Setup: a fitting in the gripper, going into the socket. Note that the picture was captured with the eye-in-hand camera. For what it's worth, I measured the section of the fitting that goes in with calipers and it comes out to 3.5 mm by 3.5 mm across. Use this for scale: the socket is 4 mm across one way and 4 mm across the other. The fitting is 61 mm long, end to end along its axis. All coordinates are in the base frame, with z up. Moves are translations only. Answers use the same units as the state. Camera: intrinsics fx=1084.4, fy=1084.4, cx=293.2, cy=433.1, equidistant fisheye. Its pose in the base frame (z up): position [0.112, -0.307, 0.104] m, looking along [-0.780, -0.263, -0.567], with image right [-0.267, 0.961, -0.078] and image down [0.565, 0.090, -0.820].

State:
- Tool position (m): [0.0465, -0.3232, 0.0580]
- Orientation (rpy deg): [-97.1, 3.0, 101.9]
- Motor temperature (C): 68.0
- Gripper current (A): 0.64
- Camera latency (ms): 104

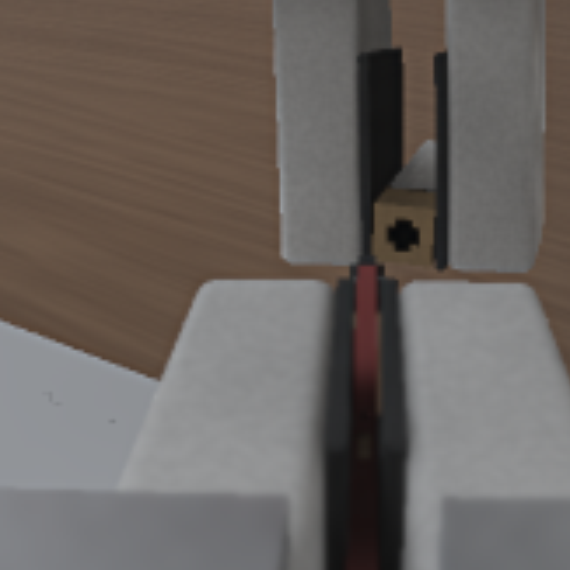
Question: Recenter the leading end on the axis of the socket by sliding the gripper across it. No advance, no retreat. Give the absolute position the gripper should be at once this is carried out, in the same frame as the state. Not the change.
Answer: [0.0467, -0.3228, 0.0567]
